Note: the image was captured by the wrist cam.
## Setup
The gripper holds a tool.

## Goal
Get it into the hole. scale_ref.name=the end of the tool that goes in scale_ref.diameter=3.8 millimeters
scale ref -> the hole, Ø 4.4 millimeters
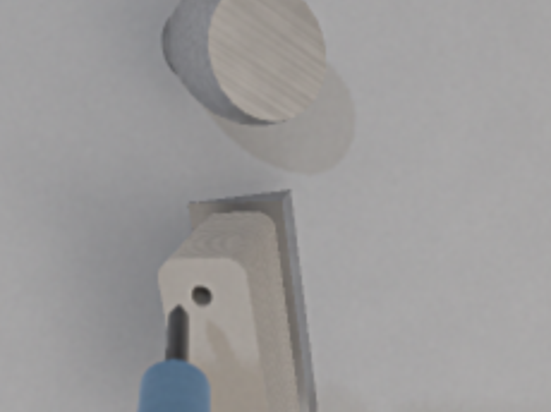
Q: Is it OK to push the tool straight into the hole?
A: Not yet. Swing the tool's rear end 9° to the left and 8° toward the top of the picture, pivoting on its tip. Shift the tool 3.6 mm toward the bottom of the picture. Then guide it straight in.
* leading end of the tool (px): (179, 305)
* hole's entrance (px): (201, 296)
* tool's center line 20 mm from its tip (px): (177, 351)
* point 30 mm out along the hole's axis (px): (170, 340)
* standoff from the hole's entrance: 19.4 mm
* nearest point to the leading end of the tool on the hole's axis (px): (182, 323)
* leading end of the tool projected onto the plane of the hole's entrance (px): (198, 279)
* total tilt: 12°
